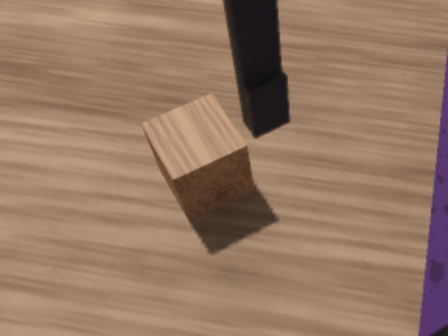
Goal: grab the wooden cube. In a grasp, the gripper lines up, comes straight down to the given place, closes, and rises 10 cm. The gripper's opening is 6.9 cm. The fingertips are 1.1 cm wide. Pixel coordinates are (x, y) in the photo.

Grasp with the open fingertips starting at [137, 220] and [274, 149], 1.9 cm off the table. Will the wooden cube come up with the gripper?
Yes
